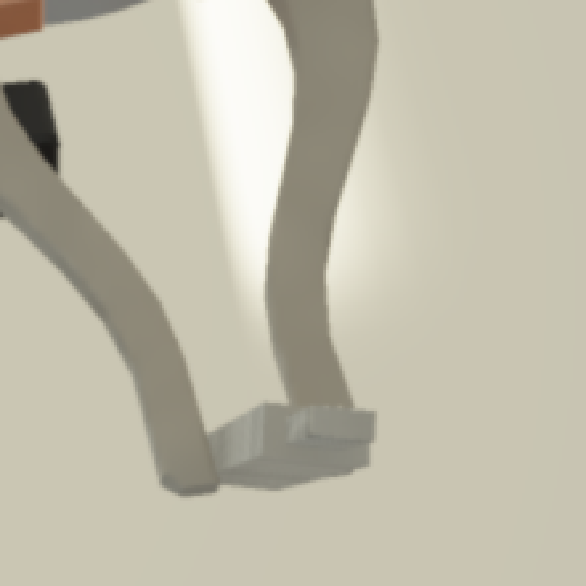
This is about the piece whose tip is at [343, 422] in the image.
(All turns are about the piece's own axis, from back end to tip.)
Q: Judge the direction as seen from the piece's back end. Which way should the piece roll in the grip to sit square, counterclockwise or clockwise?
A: clockwise
